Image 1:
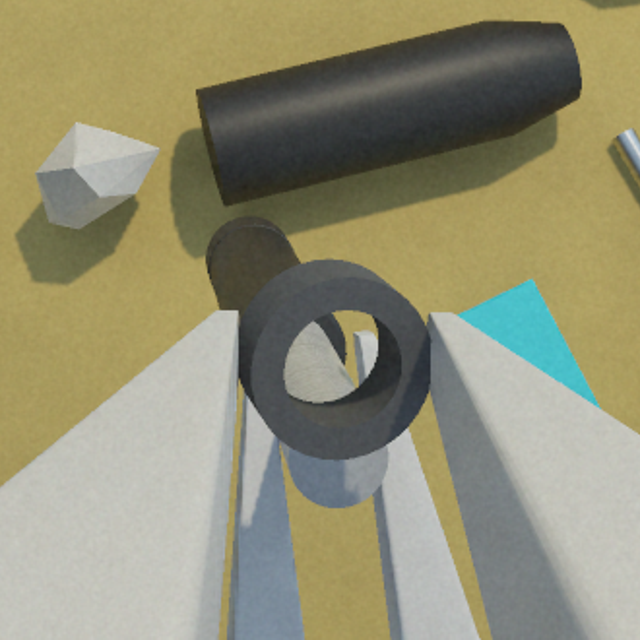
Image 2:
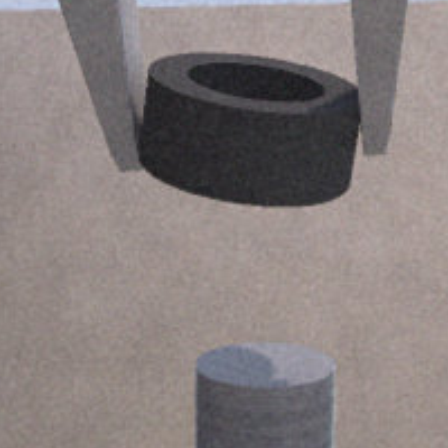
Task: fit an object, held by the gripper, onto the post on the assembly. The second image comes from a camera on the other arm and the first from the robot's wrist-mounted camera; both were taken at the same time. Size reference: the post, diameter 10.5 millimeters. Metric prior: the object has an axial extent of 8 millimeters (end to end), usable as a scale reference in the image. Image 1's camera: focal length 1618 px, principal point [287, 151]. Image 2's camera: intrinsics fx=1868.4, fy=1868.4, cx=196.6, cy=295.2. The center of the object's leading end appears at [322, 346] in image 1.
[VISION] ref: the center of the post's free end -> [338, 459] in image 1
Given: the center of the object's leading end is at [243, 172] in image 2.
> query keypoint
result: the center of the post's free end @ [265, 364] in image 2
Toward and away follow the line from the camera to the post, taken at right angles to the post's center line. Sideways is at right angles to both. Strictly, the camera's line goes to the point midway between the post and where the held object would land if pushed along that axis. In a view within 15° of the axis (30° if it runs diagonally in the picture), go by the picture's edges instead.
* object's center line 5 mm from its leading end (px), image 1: [336, 361]
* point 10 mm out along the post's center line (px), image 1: [352, 489]
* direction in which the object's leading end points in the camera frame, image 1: [-0.23, -0.16, 0.96]
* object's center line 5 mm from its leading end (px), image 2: [252, 112]
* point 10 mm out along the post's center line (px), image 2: [266, 234]
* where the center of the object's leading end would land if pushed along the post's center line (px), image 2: [242, 306]
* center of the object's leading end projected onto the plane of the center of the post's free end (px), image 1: [309, 321]
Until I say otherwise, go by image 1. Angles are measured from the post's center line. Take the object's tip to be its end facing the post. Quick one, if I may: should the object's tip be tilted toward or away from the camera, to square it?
Away
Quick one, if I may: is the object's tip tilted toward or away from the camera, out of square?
Toward
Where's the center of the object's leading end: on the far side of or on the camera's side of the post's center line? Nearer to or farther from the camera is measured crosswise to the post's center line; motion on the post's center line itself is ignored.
camera's side
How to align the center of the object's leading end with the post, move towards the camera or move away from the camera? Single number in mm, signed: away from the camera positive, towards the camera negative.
14
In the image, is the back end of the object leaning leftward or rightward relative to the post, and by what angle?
Rightward, 5°
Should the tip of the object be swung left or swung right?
It should be swung right.
